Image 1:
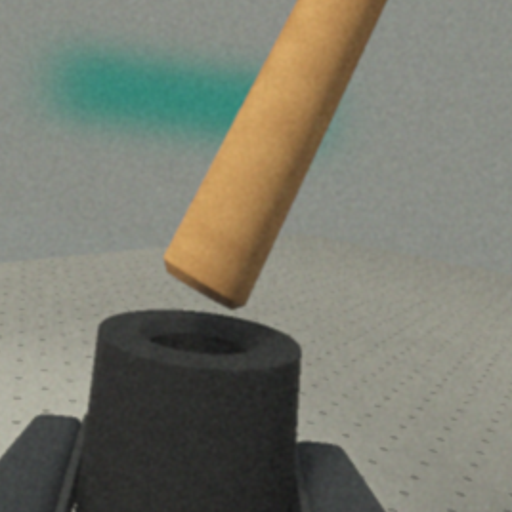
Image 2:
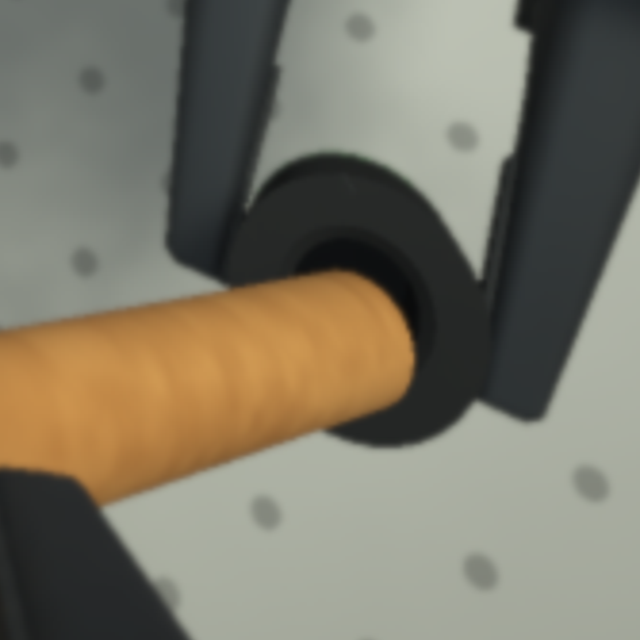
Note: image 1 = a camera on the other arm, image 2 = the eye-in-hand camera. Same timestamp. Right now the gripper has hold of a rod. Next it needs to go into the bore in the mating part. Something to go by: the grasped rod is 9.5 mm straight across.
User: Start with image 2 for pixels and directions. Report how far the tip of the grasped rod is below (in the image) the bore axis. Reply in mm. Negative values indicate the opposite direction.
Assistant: 2

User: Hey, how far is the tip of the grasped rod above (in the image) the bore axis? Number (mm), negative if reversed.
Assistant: -2

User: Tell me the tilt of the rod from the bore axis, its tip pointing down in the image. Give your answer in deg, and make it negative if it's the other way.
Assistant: 2

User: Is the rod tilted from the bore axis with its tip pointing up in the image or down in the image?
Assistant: down

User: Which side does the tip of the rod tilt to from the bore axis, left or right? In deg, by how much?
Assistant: right, 24 deg

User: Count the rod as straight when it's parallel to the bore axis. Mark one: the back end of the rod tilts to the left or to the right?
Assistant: left

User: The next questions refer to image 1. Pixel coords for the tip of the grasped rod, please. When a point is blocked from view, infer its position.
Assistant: [199, 290]

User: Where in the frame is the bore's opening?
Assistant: [199, 335]

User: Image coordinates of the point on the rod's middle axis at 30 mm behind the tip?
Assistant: [322, 40]

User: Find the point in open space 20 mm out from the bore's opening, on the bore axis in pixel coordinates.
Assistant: [218, 126]

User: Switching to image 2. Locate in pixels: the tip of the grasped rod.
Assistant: [355, 337]

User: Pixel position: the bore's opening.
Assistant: [354, 306]

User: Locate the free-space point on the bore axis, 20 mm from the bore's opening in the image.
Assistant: [360, 359]

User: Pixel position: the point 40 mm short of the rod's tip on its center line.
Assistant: [70, 412]

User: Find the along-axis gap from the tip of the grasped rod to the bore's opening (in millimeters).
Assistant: 4 mm

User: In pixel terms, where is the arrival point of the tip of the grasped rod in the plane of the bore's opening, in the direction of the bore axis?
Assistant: [355, 328]

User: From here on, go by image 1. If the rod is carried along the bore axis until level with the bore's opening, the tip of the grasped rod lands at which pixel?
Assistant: [195, 330]

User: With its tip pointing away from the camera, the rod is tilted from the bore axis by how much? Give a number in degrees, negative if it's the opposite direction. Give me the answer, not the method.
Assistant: -8
